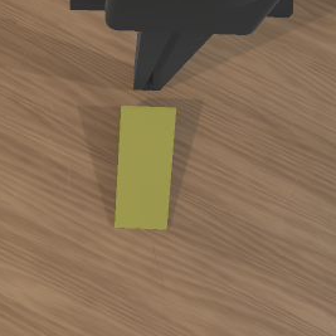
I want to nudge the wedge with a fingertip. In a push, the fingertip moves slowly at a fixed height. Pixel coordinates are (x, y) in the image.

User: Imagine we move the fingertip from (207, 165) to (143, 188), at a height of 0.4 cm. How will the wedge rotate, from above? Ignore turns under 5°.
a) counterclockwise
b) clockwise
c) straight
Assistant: b
